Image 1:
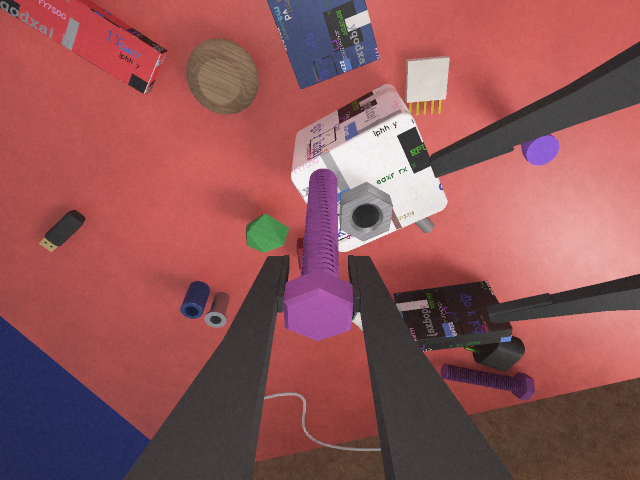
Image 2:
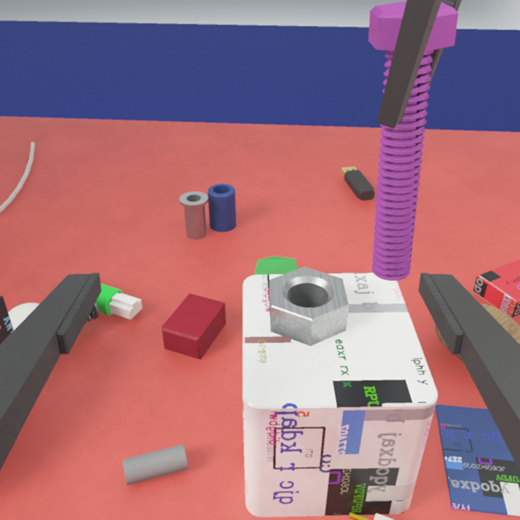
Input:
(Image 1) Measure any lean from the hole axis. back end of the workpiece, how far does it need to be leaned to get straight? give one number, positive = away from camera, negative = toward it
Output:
-4°
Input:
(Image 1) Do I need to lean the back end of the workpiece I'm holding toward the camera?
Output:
Yes.
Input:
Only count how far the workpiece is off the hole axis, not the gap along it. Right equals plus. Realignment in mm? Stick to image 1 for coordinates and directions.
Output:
22.0 mm
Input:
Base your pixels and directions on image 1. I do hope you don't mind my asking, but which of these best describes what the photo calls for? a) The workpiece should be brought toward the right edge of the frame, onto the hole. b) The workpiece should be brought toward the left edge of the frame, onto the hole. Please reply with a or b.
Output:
a
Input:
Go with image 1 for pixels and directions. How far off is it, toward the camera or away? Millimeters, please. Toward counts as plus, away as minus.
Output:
+29.1 mm
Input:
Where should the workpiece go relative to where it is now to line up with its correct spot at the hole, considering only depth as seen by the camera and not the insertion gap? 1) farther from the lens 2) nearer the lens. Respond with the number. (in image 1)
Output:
1
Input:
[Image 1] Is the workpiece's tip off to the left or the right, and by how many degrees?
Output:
The right, 2°
